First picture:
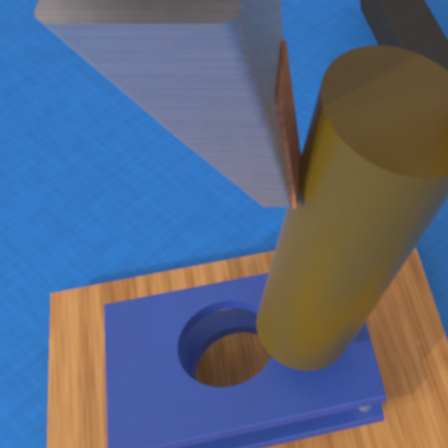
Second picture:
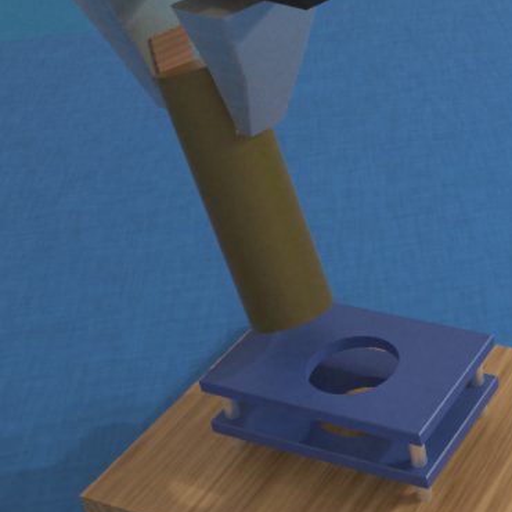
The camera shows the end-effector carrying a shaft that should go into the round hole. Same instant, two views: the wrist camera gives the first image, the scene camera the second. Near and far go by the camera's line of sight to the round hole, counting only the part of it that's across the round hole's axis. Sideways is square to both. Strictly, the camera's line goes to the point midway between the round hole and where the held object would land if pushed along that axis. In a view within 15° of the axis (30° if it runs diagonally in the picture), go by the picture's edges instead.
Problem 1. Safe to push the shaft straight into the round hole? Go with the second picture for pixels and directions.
No. Tilt the shaft's top 7 deg right and 15 deg towards the camera, pivoting on its bottom. Move the shaft 1.58 cm right and 2.07 cm towards the camera. Then slide it straight in.
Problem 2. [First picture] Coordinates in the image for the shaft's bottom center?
(304, 325)
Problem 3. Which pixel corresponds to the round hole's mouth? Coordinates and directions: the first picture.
(226, 342)
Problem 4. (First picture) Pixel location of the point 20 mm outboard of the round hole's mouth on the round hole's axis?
(211, 310)
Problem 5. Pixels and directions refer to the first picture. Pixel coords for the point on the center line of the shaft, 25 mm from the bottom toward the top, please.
(323, 286)
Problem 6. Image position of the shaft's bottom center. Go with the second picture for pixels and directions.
(292, 312)
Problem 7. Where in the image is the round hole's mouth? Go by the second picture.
(352, 364)
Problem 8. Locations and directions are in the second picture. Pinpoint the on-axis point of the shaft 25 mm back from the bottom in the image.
(267, 246)
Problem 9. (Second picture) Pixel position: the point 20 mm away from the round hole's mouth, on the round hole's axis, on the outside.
(343, 315)
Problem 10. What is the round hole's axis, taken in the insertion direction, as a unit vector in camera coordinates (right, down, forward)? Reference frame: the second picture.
[0.06, 0.85, 0.53]
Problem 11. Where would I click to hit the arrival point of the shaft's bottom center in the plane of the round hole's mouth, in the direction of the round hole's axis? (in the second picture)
(298, 339)
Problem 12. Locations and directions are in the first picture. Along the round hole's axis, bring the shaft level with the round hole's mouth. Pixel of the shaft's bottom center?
(308, 342)
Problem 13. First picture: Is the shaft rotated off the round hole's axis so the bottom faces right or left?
left
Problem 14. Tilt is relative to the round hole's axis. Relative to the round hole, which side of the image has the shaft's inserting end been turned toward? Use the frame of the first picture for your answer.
Left
